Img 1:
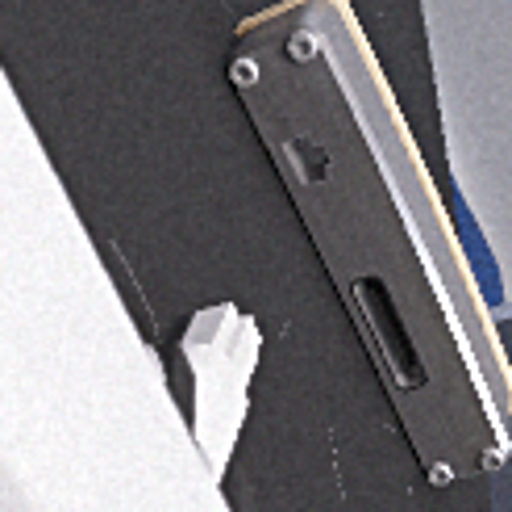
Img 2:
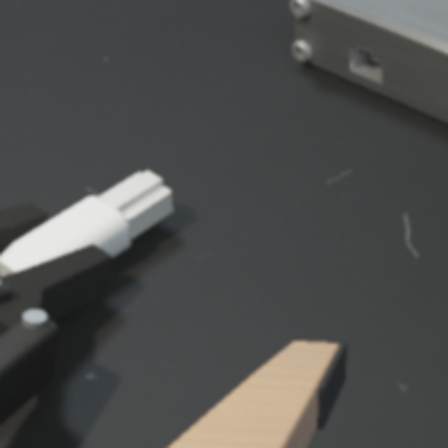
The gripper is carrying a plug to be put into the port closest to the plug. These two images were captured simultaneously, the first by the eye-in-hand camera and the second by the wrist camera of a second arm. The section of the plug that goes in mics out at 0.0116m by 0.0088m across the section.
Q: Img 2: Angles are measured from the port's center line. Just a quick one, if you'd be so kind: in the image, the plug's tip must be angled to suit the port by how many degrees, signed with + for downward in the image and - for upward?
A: +2°

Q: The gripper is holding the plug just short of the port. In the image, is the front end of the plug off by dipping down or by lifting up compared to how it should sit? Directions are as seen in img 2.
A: up

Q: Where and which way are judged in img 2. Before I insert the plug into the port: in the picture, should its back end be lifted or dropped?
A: Lifted
